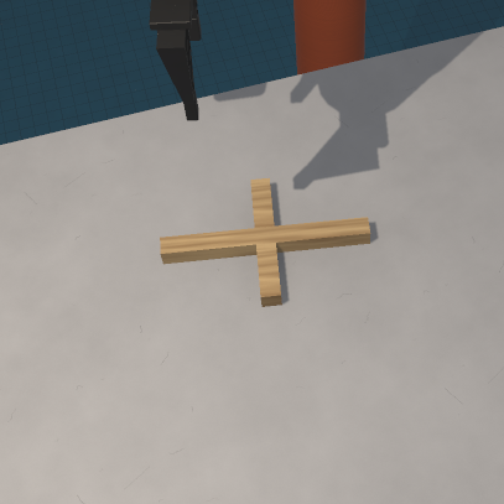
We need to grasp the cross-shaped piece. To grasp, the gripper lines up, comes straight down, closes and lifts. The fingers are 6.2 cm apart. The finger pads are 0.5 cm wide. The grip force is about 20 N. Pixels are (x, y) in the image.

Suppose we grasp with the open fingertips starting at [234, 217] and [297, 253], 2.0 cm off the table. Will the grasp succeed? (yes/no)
no
